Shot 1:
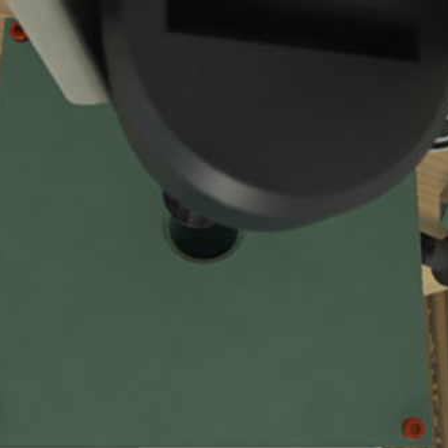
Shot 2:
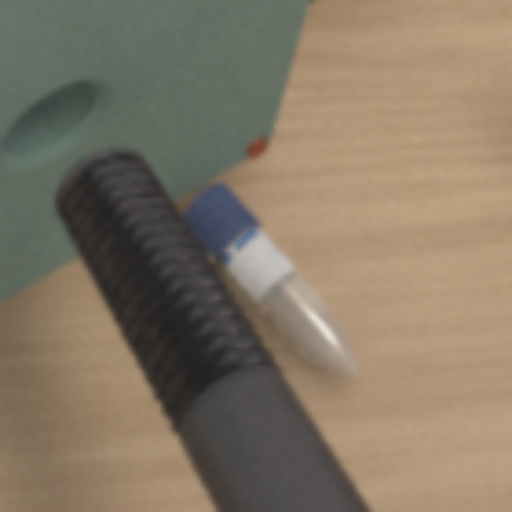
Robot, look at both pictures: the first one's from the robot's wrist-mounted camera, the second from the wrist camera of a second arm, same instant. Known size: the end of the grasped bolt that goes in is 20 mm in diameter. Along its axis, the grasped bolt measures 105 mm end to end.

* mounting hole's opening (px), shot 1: (204, 223)
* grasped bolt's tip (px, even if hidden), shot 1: (197, 193)
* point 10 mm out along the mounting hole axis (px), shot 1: (203, 210)
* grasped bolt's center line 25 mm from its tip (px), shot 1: (207, 176)
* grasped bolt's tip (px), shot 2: (100, 184)
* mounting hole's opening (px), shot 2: (56, 125)
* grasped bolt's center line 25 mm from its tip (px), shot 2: (157, 281)
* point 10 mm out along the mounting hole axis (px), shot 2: (83, 164)
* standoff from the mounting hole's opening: 13.8 mm
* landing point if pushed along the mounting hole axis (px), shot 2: (63, 130)
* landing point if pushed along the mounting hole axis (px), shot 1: (198, 212)

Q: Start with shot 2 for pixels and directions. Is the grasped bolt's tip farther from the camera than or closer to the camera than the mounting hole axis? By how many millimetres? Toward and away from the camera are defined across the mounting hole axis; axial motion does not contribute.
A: 3.9 mm farther

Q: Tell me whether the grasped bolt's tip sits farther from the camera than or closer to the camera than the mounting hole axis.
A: farther

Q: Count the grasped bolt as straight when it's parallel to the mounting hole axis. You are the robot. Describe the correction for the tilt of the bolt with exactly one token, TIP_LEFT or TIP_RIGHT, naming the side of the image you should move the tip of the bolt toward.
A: TIP_LEFT

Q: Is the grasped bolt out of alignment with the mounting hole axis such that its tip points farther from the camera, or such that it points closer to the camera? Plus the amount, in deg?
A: 17° farther

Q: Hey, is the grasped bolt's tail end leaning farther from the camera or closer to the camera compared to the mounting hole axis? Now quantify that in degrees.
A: 17° closer

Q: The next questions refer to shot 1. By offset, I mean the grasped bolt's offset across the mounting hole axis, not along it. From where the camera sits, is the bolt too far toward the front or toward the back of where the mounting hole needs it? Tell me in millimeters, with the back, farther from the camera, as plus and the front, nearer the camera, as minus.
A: +3.7 mm
